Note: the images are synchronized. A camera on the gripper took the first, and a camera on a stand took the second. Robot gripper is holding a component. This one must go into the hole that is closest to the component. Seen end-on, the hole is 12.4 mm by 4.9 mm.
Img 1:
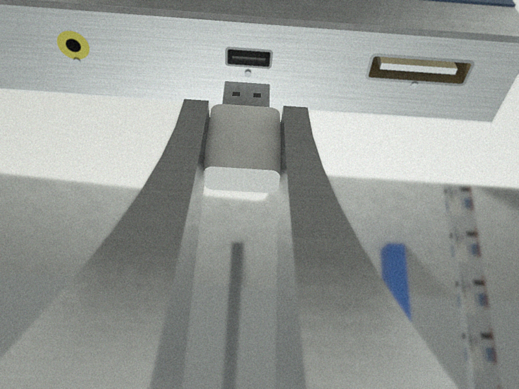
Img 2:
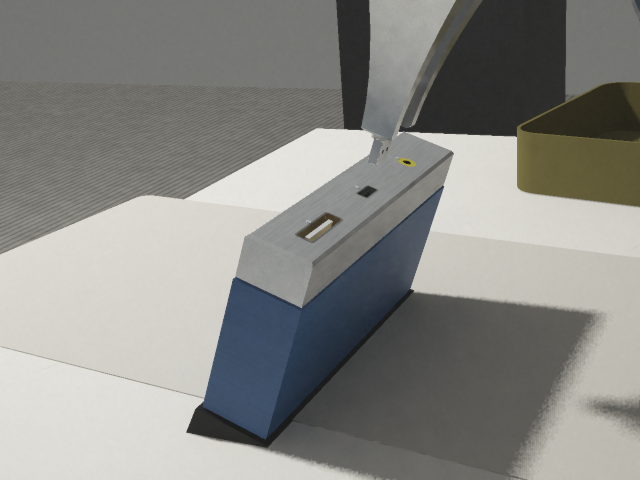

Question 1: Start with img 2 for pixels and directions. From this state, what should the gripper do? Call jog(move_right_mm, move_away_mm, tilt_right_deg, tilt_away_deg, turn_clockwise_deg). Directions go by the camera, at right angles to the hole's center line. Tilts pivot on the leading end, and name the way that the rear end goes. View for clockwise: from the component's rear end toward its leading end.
jog(-0.1, 0.1, 0, 0, 0)
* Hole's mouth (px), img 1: (248, 58)
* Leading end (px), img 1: (246, 89)
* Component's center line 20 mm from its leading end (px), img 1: (244, 137)
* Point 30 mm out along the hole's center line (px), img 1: (244, 123)
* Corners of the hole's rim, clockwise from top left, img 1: (227, 48), (270, 52), (269, 67), (227, 64)
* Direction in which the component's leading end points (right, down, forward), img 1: [0.02, -0.73, 0.68]
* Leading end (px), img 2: (376, 160)
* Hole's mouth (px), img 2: (367, 191)
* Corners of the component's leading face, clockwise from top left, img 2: (367, 161), (377, 154), (386, 158), (376, 165)
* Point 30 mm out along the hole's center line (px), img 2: (385, 130)
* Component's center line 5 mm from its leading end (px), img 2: (379, 150)
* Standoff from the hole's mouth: 15.7 mm
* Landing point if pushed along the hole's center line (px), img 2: (367, 191)
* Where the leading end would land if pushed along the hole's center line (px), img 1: (248, 57)
